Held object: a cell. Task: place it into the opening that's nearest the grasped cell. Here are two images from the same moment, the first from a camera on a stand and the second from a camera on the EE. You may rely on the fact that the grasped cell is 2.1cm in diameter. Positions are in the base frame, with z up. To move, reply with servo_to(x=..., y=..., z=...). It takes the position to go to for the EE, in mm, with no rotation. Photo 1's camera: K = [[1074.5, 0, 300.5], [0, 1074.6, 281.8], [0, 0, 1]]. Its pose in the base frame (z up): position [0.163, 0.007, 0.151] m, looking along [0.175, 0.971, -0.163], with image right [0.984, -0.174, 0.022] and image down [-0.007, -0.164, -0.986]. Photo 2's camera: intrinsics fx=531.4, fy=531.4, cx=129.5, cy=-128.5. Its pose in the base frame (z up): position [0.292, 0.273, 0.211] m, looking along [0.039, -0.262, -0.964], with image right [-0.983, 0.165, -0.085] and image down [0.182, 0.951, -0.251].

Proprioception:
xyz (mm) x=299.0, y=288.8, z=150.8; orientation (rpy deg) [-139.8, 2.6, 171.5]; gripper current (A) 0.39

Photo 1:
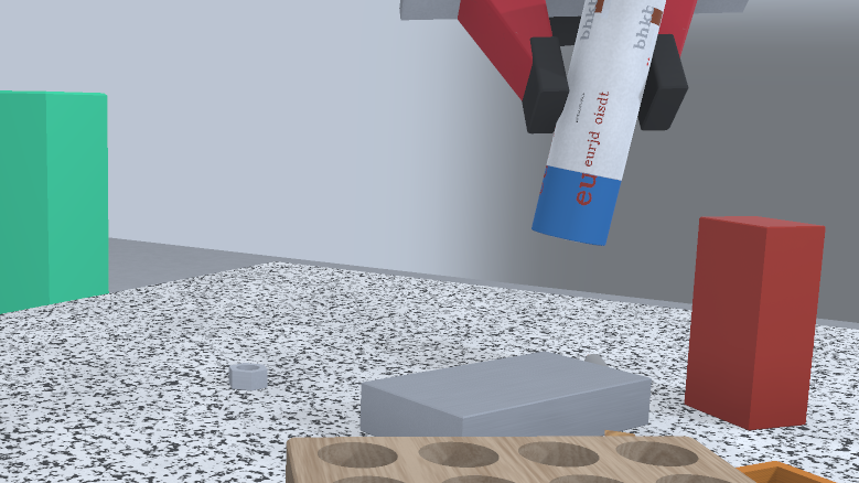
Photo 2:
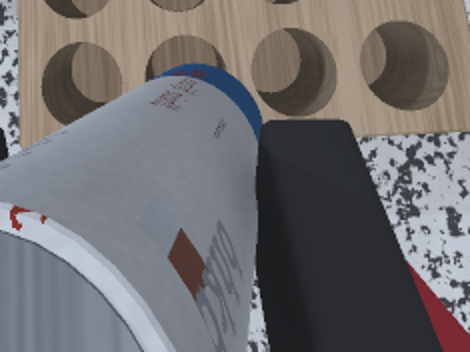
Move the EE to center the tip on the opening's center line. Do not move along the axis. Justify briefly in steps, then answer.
Now at x=299.0, y=288.8, z=150.8
Move by x=0.8, y=-0.9, z=0.0
x: 299.0 + 0.8 = 299.8
y: 288.8 - 0.9 = 287.9
z: 150.8 + 0.0 = 150.8
=> servo_to(x=299.8, y=287.9, z=150.8)

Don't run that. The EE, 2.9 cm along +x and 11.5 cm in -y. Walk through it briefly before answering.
Now at x=299.0, y=288.8, z=150.8
Move by x=29.0, y=-115.0, z=0.0
x: 299.0 + 29.0 = 328.0
y: 288.8 - 115.0 = 173.8
z: 150.8 + 0.0 = 150.8
=> servo_to(x=328.0, y=173.8, z=150.8)

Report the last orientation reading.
[-139.8, 2.6, 171.5]
